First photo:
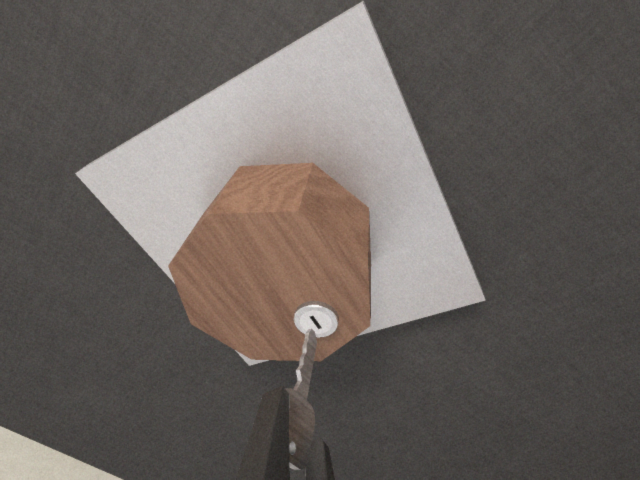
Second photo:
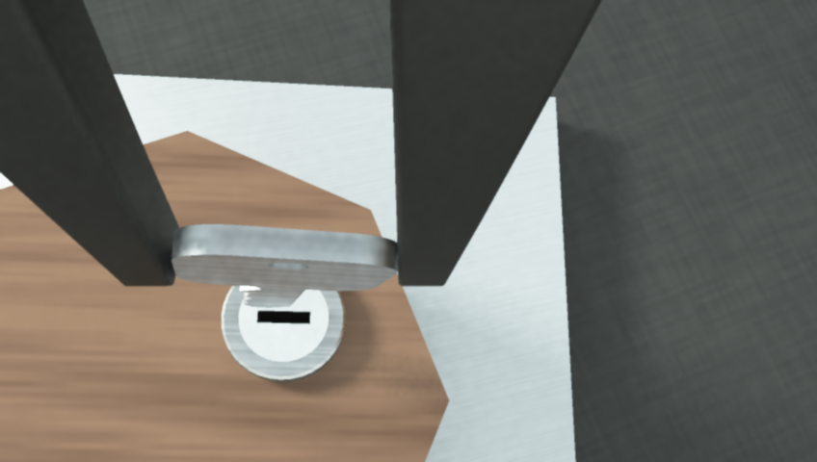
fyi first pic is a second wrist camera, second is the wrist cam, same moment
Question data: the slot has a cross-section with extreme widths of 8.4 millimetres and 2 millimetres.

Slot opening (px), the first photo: (315, 322)
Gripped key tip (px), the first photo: (311, 330)
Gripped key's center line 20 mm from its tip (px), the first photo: (302, 375)
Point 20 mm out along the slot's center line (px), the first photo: (309, 359)
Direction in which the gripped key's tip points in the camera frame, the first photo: [0.15, -0.70, 0.70]
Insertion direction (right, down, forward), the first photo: [0.11, -0.57, 0.82]
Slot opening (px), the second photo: (283, 317)
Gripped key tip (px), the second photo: (261, 301)
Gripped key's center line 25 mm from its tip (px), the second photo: (273, 279)
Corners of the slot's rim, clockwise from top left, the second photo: (257, 310), (310, 311), (310, 324), (256, 322)
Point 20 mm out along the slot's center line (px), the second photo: (277, 286)
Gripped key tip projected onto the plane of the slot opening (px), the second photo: (264, 312)
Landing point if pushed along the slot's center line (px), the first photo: (313, 317)
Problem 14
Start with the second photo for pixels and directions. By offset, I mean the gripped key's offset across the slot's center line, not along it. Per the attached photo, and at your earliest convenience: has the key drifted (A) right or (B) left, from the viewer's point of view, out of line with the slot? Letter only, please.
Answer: B
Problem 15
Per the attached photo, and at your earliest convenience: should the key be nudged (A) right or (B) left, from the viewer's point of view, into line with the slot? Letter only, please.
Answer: A
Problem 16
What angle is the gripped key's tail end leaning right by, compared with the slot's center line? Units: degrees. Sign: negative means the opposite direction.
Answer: 8
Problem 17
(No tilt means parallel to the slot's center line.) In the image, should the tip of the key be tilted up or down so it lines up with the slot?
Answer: down
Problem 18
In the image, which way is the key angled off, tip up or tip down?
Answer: Tip up
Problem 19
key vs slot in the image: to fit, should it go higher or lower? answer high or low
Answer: low
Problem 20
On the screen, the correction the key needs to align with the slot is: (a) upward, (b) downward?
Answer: (b) downward
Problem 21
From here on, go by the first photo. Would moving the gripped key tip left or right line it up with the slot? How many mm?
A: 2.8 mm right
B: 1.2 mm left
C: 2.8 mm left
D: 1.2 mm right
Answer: D
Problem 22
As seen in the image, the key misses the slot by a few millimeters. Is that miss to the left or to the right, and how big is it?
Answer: To the left, 1.2 mm
